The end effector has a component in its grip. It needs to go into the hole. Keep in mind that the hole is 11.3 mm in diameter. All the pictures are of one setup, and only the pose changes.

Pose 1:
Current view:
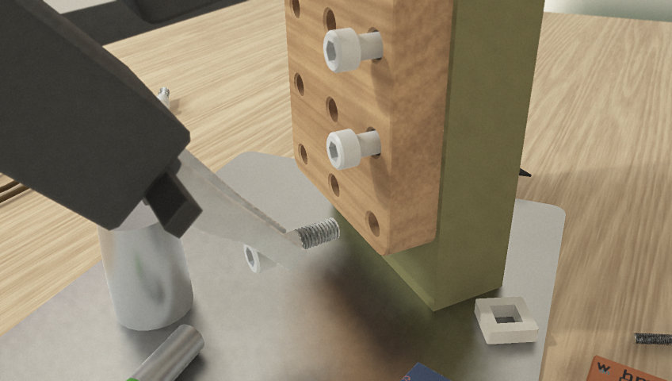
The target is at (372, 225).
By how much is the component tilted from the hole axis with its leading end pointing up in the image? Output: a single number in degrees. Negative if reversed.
3.1
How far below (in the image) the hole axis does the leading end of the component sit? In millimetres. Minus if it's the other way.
-3.5
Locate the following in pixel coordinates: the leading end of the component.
(334, 227)

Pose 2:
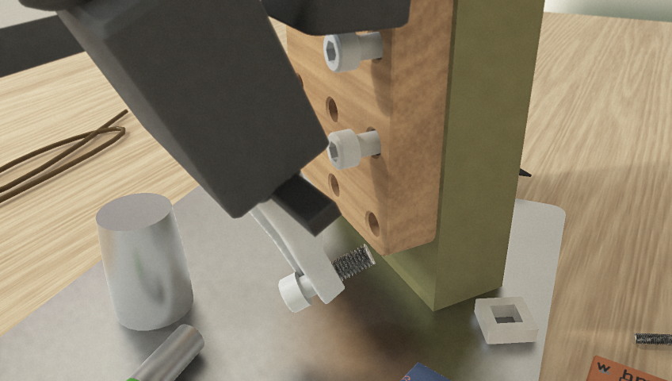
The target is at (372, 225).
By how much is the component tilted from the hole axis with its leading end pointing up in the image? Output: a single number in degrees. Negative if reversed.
10.9
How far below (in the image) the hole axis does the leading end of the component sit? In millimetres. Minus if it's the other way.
11.6
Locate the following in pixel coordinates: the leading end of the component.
(370, 253)

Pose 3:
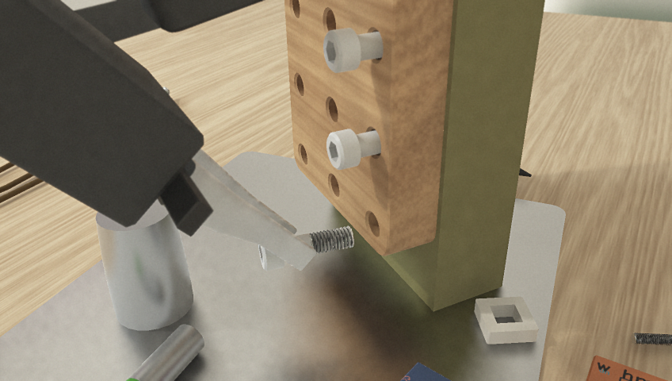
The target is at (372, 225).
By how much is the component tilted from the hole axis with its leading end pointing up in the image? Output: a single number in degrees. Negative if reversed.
-5.0
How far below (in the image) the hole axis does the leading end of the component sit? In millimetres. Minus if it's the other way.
2.1
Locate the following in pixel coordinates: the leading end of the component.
(350, 236)

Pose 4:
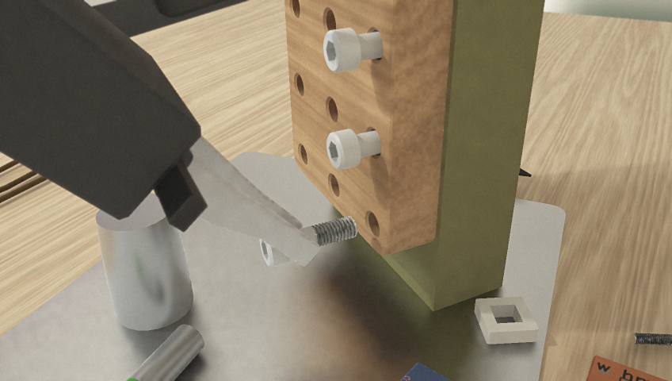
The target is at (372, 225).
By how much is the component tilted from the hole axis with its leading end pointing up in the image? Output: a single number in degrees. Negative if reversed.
-0.6
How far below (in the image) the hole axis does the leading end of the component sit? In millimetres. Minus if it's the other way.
-2.0
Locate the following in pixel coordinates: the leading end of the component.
(352, 226)

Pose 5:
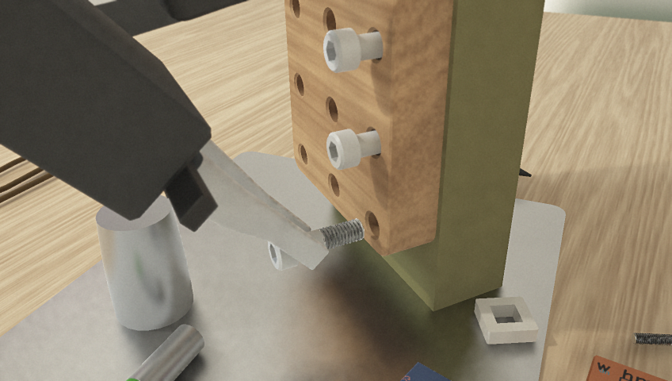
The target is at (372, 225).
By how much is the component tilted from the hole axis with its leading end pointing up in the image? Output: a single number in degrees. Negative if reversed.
0.0
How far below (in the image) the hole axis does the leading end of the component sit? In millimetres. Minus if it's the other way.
0.0
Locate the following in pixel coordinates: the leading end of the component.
(359, 228)

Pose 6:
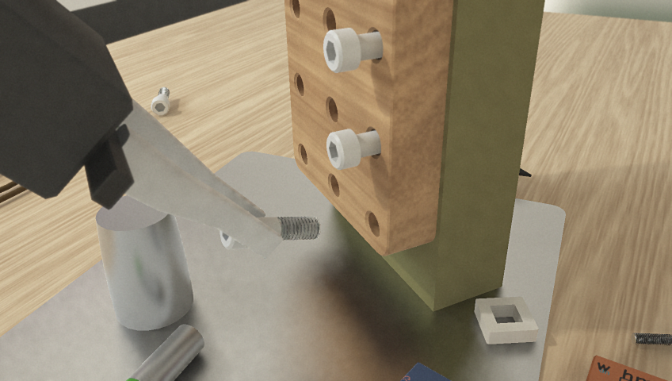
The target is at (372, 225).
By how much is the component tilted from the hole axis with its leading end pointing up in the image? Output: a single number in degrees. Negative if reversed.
-11.9
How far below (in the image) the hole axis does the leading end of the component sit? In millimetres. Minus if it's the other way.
-5.6
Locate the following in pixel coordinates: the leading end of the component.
(315, 227)
